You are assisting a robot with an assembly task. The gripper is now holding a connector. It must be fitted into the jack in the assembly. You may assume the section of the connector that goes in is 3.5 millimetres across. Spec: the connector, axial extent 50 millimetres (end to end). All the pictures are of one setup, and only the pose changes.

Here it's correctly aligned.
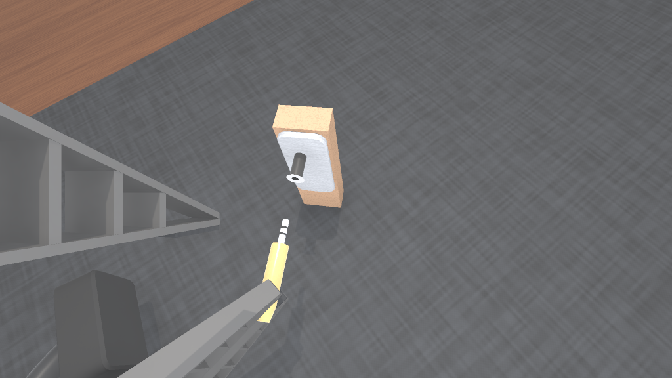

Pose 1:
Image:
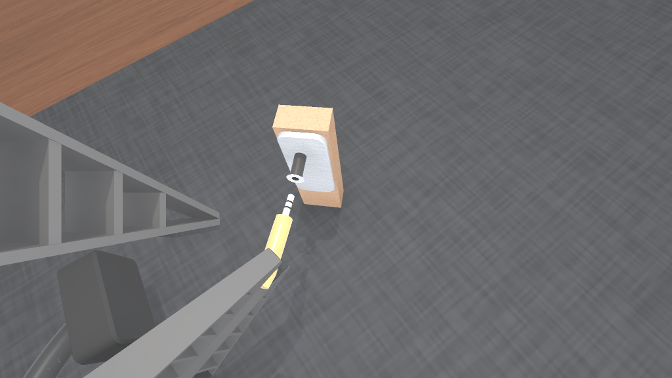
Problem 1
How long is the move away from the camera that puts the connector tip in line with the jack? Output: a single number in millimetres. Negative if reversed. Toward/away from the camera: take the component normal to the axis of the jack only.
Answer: 0.3
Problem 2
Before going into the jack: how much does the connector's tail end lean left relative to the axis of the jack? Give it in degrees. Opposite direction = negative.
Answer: 4.4
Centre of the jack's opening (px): (295, 178)
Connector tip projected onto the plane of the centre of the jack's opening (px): (295, 178)
